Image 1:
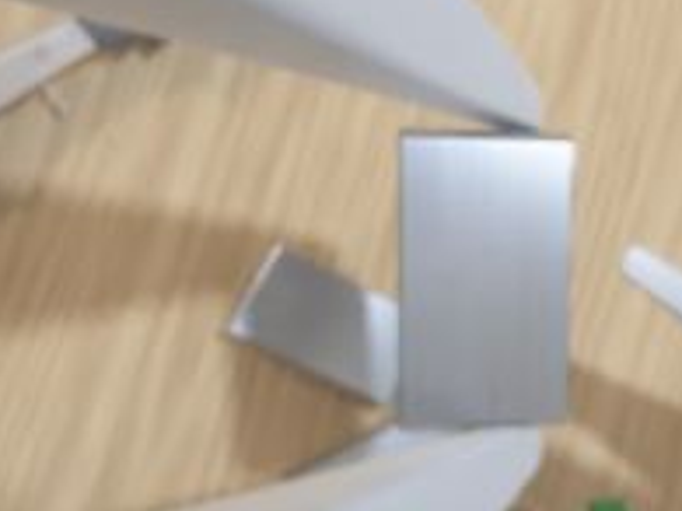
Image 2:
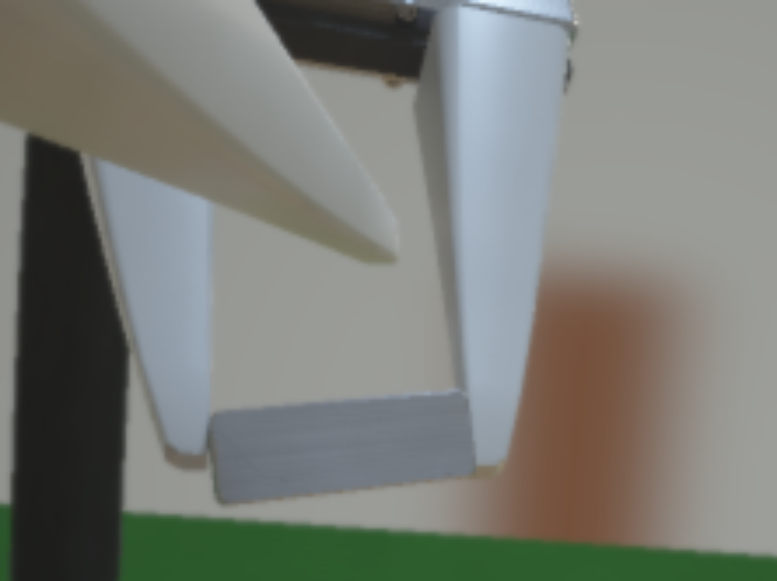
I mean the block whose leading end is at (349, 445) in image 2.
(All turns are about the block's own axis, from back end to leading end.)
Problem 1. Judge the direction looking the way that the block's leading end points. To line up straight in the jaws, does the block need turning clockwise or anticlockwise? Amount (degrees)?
Anticlockwise, 8 degrees
